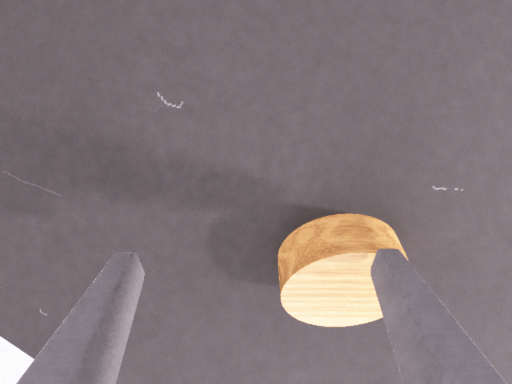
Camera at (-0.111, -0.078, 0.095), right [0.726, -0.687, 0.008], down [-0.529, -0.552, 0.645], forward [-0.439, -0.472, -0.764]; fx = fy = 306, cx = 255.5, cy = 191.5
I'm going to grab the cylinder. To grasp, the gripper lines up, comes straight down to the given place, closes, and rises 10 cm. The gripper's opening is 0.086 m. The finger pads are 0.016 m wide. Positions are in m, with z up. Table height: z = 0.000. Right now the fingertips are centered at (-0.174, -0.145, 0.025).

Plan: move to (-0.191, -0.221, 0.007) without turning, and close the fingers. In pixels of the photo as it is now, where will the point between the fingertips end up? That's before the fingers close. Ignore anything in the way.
(327, 308)

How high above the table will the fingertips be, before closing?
0.007 m

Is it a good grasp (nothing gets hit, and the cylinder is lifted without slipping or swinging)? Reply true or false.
false
